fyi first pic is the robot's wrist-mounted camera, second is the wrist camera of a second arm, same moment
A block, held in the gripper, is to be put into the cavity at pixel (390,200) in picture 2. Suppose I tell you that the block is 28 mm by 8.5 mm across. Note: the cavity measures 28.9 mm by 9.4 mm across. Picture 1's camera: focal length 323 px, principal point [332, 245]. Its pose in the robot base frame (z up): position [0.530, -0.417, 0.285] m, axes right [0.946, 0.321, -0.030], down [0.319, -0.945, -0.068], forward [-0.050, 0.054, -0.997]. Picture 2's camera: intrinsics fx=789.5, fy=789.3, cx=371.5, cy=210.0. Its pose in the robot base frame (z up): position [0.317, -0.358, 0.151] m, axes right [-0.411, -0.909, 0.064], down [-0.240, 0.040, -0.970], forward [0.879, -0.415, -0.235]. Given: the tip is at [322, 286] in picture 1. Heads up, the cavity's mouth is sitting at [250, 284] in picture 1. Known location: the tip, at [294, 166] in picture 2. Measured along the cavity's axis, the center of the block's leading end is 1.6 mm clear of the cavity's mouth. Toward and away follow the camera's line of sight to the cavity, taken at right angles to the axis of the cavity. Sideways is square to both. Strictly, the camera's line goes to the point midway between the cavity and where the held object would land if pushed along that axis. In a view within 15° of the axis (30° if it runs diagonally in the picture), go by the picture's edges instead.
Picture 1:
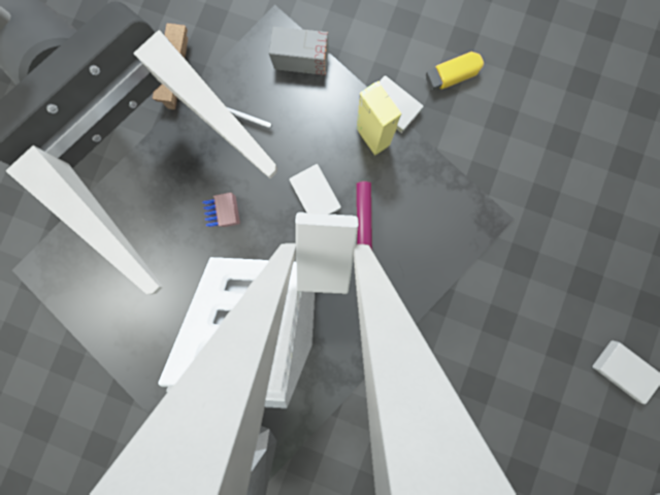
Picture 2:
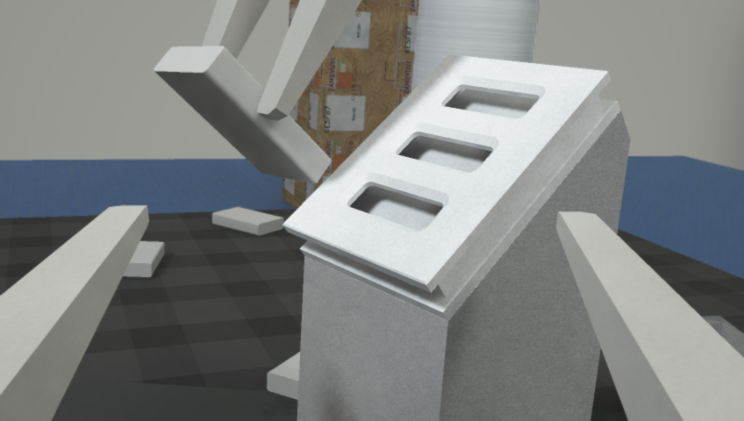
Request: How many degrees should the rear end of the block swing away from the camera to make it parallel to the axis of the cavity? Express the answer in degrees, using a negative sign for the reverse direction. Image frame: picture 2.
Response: +1
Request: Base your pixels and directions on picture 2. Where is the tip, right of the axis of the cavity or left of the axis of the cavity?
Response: left
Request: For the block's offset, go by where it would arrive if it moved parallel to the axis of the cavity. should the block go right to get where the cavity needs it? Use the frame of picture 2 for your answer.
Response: yes
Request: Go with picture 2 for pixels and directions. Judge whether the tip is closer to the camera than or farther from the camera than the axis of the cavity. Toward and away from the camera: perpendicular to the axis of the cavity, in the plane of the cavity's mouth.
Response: farther
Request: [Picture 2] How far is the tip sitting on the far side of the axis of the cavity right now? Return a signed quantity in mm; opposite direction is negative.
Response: +36.0
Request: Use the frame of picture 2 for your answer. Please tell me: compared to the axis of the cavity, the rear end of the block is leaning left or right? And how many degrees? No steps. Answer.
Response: 10° left
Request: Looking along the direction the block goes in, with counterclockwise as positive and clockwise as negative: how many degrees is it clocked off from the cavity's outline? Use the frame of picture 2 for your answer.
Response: 3°
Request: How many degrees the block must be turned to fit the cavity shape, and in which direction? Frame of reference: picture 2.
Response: 3° clockwise
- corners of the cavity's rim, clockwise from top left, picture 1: [226, 275], [277, 278], [274, 292], [221, 289]
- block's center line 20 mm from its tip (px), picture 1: [324, 258]
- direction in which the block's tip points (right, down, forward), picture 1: [-0.07, 0.78, 0.62]
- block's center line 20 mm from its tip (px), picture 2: [248, 120]
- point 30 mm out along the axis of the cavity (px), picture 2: [334, 105]
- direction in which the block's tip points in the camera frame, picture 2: [0.56, 0.58, 0.59]
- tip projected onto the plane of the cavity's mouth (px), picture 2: [297, 170]
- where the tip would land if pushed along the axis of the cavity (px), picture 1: [322, 288]
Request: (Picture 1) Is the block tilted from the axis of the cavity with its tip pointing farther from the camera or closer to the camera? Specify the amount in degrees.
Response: 8° closer
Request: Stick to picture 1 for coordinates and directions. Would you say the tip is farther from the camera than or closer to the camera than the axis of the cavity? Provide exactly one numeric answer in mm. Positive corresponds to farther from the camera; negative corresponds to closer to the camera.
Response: -11.4
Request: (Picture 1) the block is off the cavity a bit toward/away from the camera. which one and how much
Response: toward, 11.4 mm
